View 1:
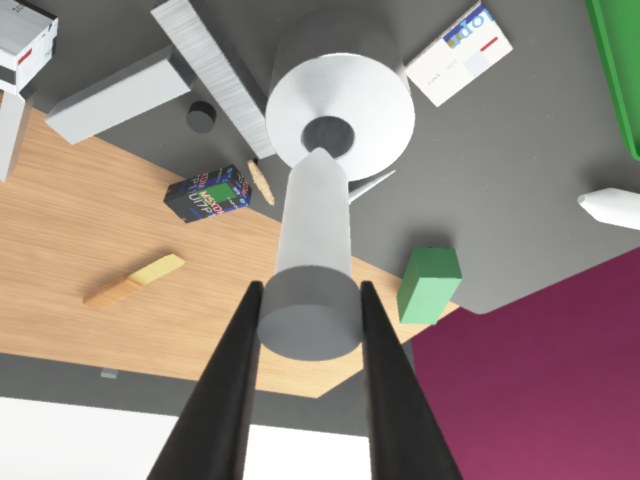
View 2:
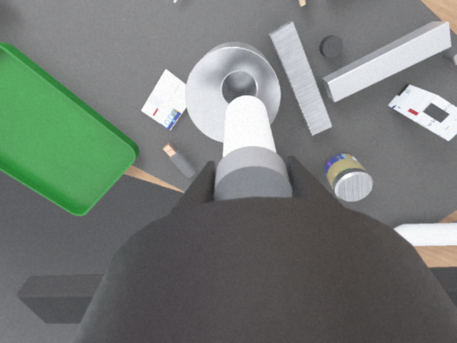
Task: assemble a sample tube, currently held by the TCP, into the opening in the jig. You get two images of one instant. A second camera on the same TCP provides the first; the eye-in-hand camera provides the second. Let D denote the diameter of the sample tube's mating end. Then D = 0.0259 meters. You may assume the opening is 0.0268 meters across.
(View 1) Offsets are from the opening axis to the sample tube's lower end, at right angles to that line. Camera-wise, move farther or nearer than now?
Farther
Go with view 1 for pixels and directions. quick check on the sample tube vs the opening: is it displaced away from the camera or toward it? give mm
toward the camera, 4.3 mm
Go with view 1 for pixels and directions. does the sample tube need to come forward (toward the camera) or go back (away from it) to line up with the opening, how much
back, 4.3 mm
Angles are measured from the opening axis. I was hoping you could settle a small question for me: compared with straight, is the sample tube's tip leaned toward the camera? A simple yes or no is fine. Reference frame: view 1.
No
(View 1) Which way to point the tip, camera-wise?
Toward the camera.
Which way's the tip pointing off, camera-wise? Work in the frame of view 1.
Away from the camera.
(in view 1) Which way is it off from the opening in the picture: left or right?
Left
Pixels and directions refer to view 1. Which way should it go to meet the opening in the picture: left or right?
Right
